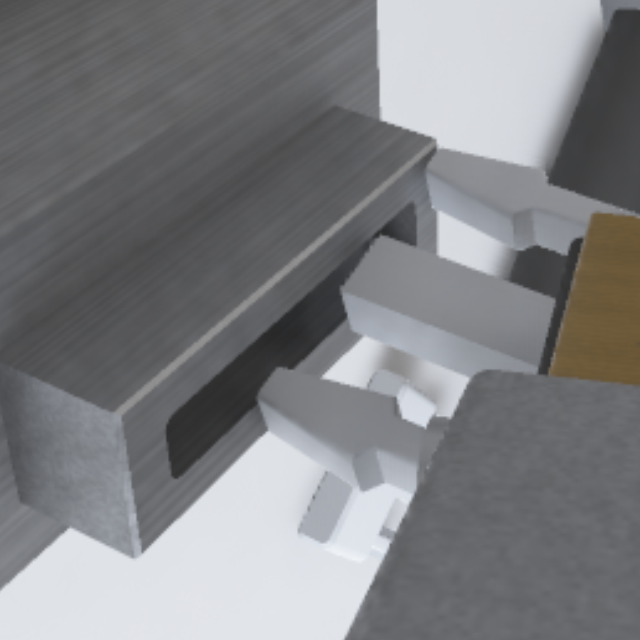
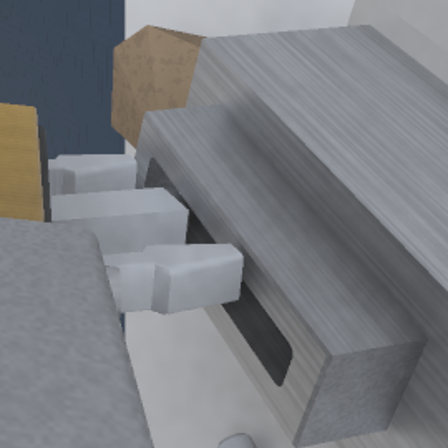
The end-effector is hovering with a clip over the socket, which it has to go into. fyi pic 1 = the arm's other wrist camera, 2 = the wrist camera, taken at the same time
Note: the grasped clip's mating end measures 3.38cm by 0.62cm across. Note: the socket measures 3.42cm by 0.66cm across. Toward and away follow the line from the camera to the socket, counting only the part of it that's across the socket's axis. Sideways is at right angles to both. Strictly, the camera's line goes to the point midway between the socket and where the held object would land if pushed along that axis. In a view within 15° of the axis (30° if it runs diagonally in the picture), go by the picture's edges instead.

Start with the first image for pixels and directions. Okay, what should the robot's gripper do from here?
Tilt the clip's rear end 2° toward the camera, pivoting on its leading end. Turn it 16° clockwise, as seen from its rear end. Shift the clip 5.4 mm down in the image and 5.1 mm toward the camera. Then guide it straight in.
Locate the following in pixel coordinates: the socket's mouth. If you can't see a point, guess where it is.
[306, 326]
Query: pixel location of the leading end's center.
[362, 280]
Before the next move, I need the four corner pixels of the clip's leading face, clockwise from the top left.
[442, 144], [449, 186], [270, 435], [255, 396]
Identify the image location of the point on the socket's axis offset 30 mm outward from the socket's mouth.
[611, 448]
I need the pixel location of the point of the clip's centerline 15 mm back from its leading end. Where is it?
[504, 335]
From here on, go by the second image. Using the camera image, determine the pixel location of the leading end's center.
[176, 219]
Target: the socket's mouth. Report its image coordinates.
[208, 259]
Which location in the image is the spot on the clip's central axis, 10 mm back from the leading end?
[108, 225]
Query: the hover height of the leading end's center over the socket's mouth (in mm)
0.5 mm
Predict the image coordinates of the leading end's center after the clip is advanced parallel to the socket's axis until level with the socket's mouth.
[180, 218]
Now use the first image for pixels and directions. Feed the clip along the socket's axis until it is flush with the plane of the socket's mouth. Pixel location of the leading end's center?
[357, 279]
